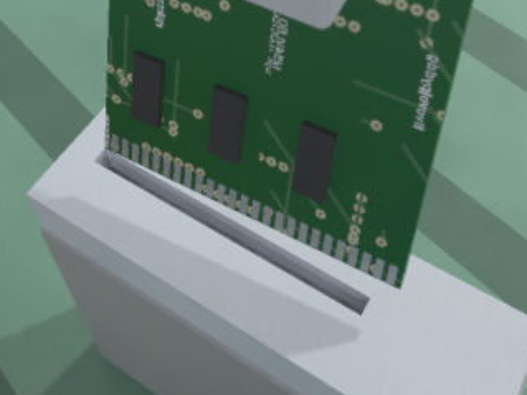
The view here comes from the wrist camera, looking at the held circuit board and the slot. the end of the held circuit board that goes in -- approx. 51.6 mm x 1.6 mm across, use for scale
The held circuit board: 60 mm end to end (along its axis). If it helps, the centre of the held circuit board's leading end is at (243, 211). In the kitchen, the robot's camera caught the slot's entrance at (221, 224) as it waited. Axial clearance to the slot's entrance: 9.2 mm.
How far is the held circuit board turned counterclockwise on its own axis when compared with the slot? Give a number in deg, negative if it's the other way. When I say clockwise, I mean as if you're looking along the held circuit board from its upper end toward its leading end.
5
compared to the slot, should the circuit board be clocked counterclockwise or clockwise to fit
clockwise
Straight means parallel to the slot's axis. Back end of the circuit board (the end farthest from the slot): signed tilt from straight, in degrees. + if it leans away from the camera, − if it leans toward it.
13°
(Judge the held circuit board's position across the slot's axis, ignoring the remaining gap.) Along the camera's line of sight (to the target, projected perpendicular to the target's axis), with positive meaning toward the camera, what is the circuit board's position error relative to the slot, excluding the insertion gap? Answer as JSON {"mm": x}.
{"mm": 4.0}
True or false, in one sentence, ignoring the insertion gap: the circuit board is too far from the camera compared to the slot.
False, it is not too far from the camera.
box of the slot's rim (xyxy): [93, 147, 370, 315]
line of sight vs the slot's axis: 29 deg
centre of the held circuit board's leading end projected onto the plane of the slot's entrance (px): (249, 241)
